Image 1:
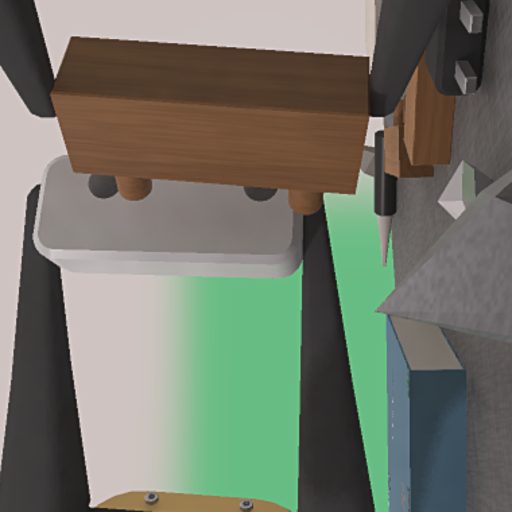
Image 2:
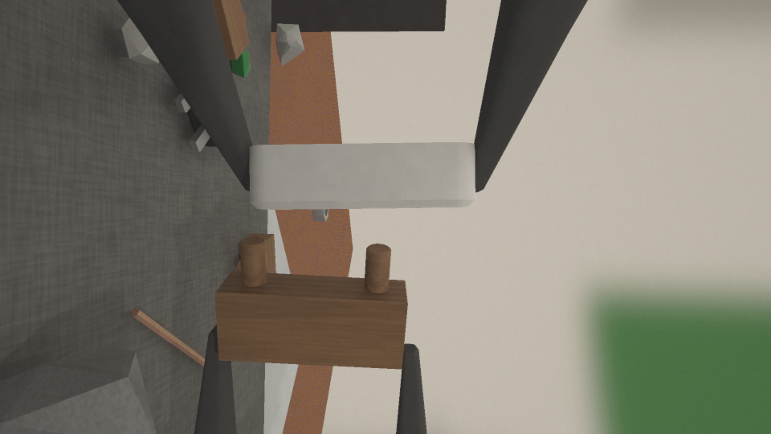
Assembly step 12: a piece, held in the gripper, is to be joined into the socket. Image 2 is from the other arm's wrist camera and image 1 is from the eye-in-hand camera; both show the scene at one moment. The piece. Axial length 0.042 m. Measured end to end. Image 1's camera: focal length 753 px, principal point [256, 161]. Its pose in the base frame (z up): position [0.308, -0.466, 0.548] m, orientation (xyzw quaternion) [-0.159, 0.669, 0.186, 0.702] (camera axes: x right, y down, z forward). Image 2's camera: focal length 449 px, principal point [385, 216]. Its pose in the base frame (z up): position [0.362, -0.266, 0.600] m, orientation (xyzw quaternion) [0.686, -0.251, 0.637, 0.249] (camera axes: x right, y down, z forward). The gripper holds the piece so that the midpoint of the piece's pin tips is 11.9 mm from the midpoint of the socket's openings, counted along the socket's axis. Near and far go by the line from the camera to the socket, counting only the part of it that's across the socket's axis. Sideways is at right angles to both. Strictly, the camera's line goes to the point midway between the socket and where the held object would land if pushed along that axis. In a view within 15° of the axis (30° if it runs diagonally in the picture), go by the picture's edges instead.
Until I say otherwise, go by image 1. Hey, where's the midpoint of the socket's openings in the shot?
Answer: [182, 183]

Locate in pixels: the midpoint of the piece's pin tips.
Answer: [219, 195]

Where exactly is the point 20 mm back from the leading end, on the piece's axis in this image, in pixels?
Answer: [217, 143]

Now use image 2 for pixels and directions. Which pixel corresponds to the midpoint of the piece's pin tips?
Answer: [316, 244]

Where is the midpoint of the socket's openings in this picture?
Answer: [354, 208]

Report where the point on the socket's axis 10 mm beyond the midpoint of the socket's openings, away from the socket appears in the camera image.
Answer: [354, 237]

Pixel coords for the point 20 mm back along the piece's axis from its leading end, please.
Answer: [315, 297]

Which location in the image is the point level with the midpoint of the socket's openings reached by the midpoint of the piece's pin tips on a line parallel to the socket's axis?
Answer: [315, 208]

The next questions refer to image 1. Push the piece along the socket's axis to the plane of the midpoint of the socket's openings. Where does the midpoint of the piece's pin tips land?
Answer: [226, 209]

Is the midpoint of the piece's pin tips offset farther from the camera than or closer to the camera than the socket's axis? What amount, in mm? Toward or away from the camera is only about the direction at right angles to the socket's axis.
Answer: 12.2 mm closer

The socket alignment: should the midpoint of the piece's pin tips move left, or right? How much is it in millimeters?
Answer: 7.2 mm left

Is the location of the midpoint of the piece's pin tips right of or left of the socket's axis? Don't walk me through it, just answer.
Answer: right

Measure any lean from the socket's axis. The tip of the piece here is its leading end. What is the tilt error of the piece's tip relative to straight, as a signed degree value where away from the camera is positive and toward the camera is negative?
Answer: -13.7°

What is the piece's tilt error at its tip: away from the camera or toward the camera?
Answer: The tip is off by 13.7° toward the camera.

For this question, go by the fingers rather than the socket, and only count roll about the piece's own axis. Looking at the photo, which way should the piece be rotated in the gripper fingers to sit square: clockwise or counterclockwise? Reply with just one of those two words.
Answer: counterclockwise

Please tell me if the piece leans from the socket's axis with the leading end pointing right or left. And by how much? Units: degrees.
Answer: 12.9 degrees left

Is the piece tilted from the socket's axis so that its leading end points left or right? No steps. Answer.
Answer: left

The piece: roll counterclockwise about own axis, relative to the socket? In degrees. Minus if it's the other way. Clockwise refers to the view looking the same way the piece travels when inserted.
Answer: -1.8
